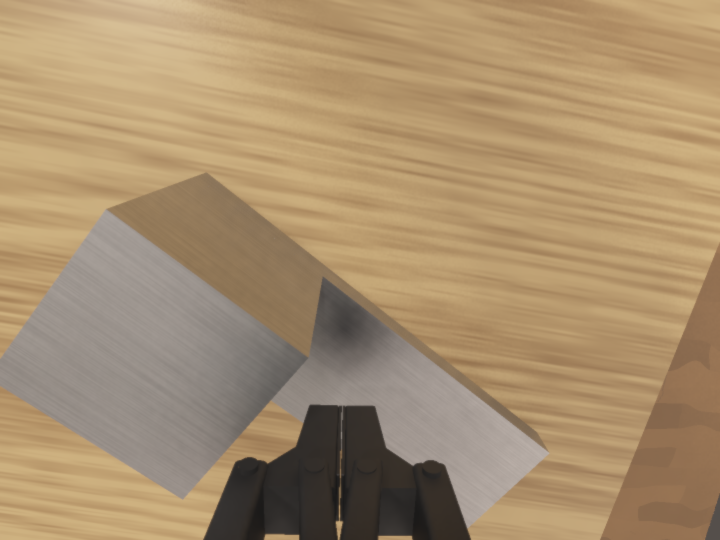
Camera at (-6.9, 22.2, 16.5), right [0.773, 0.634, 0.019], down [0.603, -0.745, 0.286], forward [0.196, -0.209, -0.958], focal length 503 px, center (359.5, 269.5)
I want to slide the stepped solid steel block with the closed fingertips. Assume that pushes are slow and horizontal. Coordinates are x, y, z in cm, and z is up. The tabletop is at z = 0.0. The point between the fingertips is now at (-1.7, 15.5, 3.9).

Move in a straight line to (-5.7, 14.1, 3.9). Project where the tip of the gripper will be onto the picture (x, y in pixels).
(199, 383)

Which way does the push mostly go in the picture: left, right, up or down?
left

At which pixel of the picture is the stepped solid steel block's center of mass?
(263, 340)

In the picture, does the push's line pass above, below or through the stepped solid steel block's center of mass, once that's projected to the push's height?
Below it

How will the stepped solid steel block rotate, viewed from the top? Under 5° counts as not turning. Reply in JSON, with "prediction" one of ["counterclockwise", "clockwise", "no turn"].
{"prediction": "clockwise"}

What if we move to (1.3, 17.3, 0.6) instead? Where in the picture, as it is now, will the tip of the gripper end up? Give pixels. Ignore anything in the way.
(440, 383)

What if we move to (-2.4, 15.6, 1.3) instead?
(329, 366)

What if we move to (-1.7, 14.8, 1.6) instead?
(330, 399)
